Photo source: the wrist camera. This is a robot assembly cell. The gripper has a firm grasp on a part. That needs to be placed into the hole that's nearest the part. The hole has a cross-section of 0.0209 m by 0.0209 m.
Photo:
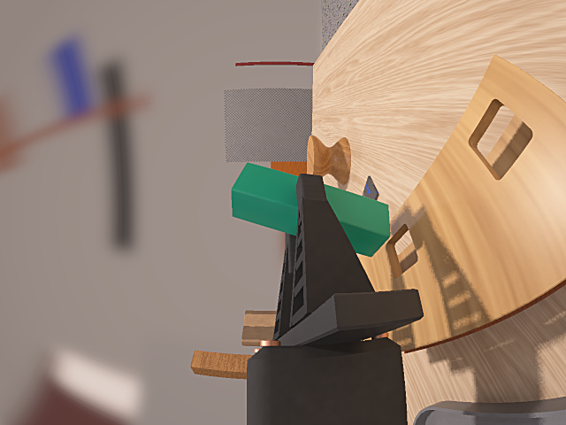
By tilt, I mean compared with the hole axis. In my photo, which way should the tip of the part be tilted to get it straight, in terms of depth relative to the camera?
Away from the camera

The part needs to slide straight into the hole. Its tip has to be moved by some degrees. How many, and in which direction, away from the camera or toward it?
10 degrees, away from the camera.

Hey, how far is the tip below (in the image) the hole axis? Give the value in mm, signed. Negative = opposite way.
-9

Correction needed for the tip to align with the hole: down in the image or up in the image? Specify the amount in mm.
9 mm down

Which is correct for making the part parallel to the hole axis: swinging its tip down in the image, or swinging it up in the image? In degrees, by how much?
13° up

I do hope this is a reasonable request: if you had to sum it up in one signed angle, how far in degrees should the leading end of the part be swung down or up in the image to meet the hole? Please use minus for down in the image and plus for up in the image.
+13°

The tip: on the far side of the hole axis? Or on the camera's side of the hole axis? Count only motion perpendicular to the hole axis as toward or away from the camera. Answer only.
Camera's side

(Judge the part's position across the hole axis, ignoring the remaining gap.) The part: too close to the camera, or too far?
Too close
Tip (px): (379, 231)
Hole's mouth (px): (400, 251)
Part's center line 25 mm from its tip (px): (329, 215)
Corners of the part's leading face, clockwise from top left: (388, 203), (390, 236), (370, 258), (371, 226)
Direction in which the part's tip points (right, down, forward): [0.96, 0.28, -0.05]
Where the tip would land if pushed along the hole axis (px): (403, 232)
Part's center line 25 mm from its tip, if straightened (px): (329, 227)
